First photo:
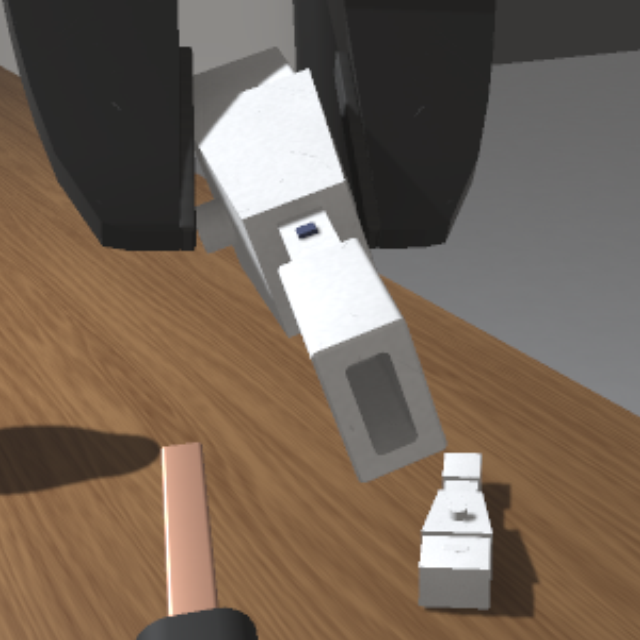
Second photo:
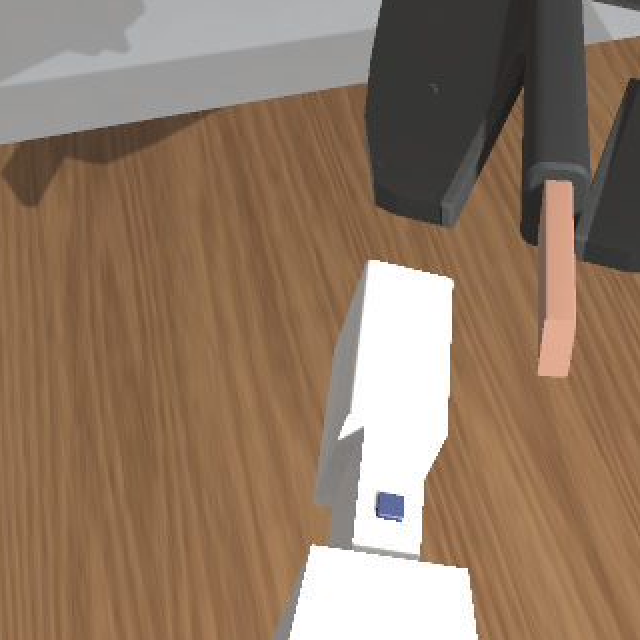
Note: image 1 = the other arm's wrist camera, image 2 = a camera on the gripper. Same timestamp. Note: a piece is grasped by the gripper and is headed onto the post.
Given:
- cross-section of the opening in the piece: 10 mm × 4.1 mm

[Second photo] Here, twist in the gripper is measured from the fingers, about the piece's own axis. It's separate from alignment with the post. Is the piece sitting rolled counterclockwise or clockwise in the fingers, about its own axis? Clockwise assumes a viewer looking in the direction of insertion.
Clockwise
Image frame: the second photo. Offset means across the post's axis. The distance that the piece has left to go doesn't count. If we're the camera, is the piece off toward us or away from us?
toward us
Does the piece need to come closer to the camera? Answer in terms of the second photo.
No.
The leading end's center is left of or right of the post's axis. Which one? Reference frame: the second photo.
Left
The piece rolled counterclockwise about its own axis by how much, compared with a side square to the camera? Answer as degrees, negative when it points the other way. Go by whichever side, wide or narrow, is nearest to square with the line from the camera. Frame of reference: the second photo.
-12
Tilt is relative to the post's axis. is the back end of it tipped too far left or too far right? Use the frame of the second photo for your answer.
right
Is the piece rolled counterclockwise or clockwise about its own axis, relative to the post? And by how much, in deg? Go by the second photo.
16° clockwise
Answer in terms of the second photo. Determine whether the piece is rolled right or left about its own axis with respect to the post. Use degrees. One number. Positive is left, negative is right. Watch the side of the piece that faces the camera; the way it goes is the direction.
-16
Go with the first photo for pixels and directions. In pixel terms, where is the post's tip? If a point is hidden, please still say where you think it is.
(186, 490)
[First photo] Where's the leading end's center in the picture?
(382, 404)
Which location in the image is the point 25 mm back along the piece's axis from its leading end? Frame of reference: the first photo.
(327, 286)
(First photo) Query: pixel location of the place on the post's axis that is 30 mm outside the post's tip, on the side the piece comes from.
(174, 330)
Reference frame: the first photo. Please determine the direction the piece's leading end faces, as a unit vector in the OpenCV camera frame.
[0.29, 0.35, -0.89]
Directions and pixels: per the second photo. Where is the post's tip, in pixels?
(556, 349)
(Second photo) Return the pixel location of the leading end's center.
(391, 315)
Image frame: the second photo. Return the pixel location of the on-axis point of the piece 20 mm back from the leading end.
(376, 481)
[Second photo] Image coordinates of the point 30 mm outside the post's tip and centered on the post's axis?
(559, 609)
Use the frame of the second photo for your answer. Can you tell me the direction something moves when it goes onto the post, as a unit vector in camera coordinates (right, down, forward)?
[-0.01, -0.71, 0.70]
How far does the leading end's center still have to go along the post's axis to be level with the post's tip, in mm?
1 mm
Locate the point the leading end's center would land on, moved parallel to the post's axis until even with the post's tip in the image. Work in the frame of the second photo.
(393, 306)
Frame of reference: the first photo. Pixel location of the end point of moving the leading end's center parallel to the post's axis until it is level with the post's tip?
(385, 411)
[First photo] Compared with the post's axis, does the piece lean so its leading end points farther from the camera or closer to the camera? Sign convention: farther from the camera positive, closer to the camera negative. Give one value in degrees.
0
